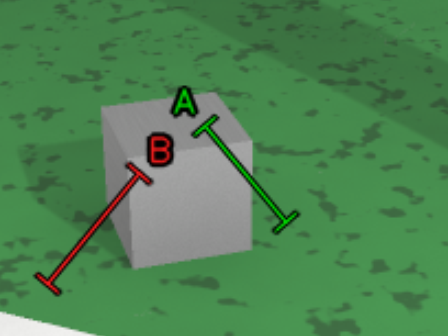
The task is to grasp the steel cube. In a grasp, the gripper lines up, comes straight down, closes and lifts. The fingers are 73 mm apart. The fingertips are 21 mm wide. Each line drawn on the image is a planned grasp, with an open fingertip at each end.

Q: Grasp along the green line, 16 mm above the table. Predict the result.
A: It's held firmly, and lifts cleanly.
